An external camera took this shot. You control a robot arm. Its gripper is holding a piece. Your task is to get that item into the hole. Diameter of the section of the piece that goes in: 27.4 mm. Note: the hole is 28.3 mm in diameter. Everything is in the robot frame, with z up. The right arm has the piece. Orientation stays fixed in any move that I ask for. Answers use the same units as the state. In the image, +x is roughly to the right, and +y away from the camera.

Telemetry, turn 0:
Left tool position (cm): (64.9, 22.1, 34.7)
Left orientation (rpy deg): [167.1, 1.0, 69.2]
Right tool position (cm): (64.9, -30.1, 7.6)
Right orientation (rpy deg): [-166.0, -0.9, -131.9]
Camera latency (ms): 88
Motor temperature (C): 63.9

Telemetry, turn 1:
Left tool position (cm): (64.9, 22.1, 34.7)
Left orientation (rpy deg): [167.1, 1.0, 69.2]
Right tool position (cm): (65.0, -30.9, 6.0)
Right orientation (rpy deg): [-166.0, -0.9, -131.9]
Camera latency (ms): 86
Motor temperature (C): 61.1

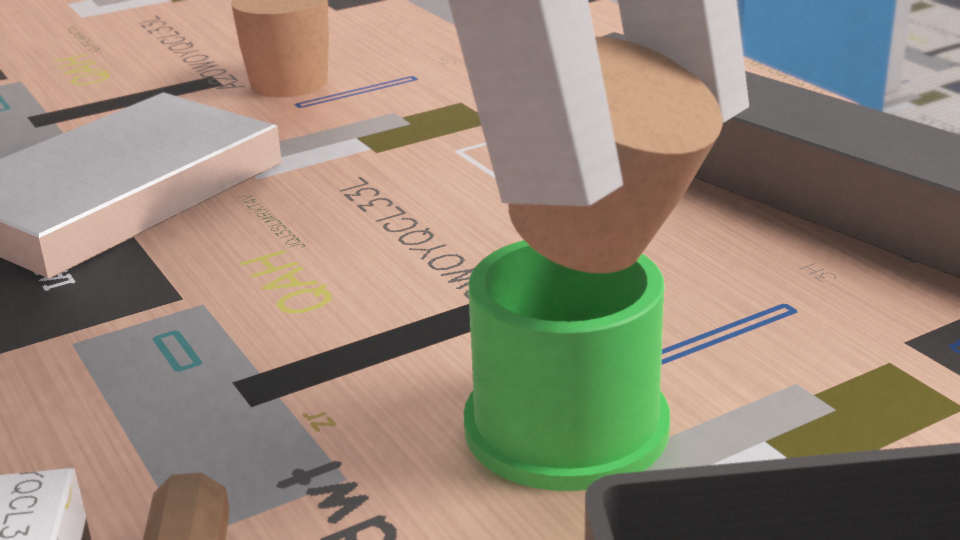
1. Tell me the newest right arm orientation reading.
[-166.0, -0.9, -131.9]

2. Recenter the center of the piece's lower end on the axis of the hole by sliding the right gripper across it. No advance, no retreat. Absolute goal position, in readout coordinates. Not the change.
(64.9, -30.5, 6.0)
